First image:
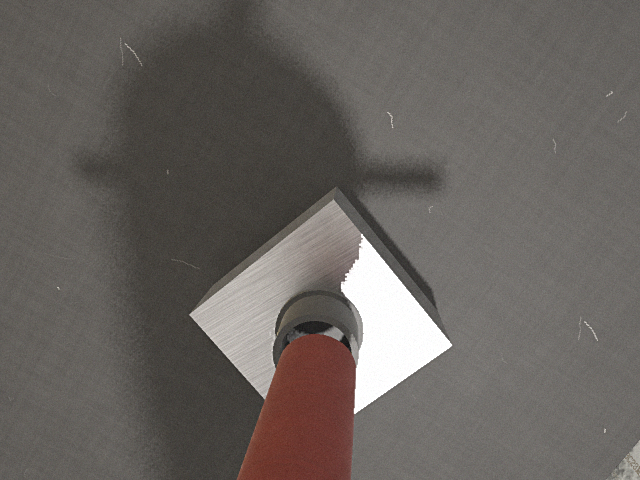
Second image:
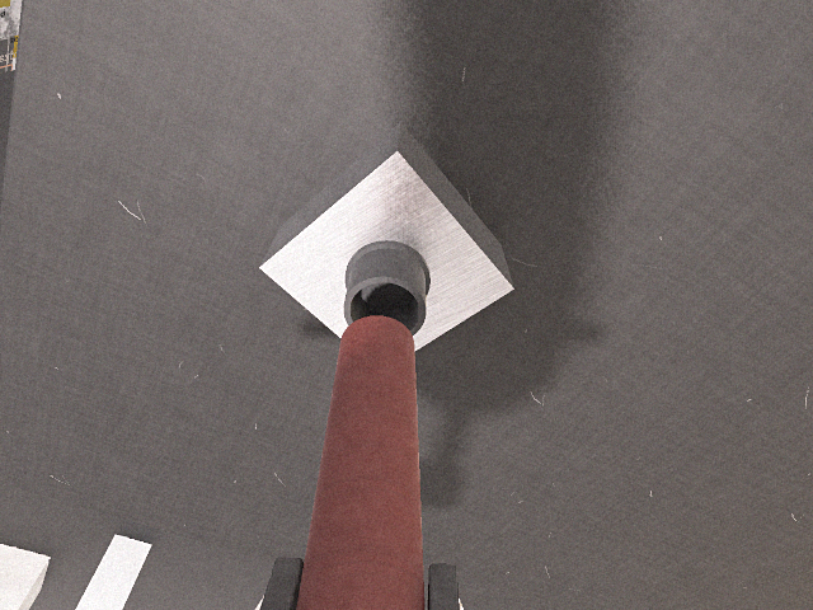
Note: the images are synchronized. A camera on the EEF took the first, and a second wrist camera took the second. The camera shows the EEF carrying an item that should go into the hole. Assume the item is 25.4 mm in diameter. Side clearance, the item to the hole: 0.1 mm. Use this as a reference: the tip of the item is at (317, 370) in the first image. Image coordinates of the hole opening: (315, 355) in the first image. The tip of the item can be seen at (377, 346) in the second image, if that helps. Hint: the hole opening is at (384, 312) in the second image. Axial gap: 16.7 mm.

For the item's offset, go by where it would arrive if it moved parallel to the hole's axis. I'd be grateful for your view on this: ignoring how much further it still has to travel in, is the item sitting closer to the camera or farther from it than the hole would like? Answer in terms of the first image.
closer
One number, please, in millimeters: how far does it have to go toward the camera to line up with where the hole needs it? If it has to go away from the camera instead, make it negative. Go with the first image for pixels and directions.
-2.5 mm
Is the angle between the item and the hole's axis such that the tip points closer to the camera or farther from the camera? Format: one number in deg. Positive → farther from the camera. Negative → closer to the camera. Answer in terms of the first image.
-1
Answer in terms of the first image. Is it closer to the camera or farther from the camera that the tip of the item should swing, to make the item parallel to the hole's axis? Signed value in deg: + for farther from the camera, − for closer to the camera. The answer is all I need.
1
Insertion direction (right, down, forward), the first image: [0.06, -0.22, 0.97]
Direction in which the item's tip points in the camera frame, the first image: [0.09, -0.24, 0.97]
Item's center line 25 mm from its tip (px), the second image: (374, 398)
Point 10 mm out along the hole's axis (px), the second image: (383, 328)
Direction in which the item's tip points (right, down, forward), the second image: [-0.01, -0.55, 0.83]
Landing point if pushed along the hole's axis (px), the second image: (380, 317)
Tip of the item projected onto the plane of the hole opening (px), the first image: (320, 349)
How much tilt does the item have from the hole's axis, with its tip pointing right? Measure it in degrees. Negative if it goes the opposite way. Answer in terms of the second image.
-2
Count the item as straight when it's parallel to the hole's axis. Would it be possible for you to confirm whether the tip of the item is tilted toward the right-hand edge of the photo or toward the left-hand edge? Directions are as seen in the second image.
It is tilted toward the left-hand edge.
